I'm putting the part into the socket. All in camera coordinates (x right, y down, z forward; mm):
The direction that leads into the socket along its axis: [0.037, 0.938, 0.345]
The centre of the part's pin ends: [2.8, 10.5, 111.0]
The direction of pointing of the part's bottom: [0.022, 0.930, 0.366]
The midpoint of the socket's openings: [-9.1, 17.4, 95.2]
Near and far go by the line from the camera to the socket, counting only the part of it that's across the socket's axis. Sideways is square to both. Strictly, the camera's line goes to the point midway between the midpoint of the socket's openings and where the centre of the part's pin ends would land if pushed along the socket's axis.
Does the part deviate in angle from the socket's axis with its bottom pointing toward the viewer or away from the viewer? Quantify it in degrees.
away, 1°
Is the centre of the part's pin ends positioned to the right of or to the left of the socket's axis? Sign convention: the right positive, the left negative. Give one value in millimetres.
13
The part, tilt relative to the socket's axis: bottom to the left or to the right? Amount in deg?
left, 1°
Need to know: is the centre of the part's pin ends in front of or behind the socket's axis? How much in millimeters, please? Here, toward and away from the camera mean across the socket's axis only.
behind, 17 mm
